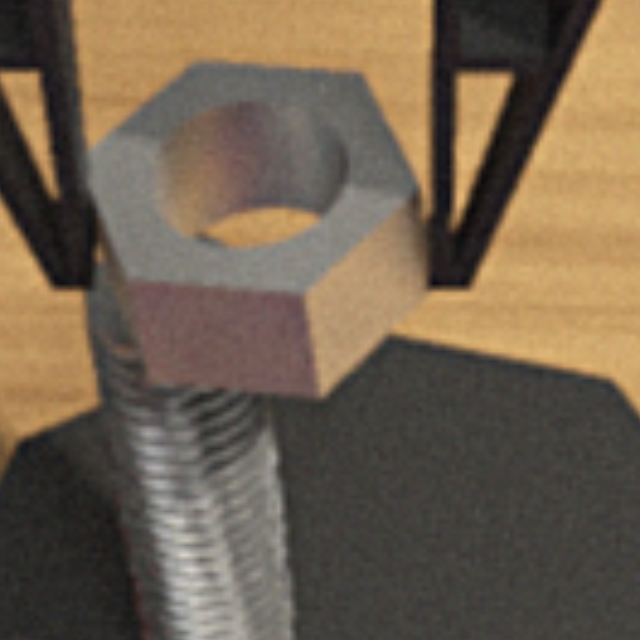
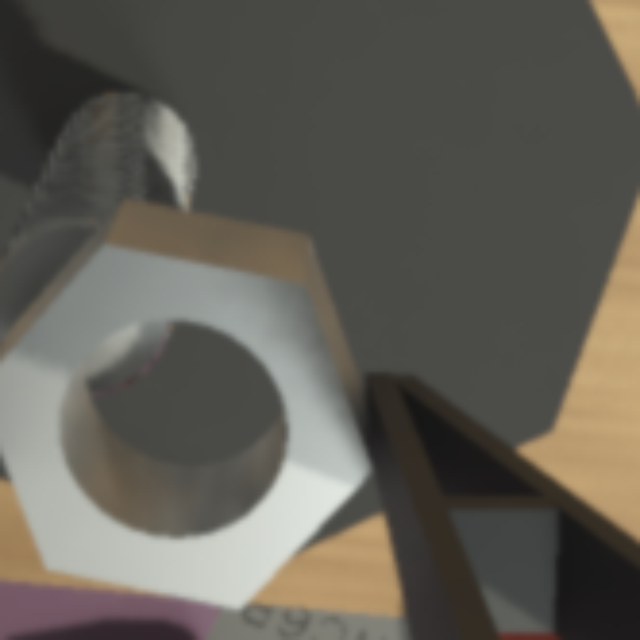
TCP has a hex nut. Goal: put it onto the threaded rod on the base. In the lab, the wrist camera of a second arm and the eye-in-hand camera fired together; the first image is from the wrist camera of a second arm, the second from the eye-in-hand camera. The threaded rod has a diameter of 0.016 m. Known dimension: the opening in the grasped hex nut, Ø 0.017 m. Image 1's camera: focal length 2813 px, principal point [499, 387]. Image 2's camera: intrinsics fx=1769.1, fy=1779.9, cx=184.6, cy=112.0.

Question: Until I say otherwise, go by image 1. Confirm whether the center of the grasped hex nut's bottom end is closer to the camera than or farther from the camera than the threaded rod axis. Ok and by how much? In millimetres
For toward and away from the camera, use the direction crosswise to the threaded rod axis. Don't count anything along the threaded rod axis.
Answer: Closer, 4.3 mm
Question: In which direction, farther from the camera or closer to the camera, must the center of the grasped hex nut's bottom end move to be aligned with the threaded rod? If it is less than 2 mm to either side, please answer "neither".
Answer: Farther
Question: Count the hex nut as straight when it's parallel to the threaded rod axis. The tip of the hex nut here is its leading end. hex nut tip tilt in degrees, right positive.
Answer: 2.3
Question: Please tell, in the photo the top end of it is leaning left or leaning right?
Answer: left
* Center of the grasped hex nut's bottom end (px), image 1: [266, 279]
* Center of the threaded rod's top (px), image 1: [168, 289]
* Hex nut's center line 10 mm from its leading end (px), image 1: [253, 201]
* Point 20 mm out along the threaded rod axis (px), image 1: [145, 131]
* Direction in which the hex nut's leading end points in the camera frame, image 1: [0.05, 0.63, 0.77]
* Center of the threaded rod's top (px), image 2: [79, 310]
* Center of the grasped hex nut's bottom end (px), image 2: [187, 366]
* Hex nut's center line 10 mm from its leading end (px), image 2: [177, 412]
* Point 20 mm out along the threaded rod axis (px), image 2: [52, 397]
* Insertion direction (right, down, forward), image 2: [0.04, -0.20, 0.98]
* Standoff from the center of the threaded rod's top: 4.5 mm
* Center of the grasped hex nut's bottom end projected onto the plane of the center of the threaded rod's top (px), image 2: [189, 348]
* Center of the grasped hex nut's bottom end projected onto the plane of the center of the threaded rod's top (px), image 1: [270, 313]
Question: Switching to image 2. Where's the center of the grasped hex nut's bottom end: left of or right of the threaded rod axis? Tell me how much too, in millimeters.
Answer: Right, 9.6 mm
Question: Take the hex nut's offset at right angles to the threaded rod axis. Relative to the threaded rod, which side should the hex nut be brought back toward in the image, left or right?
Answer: Left
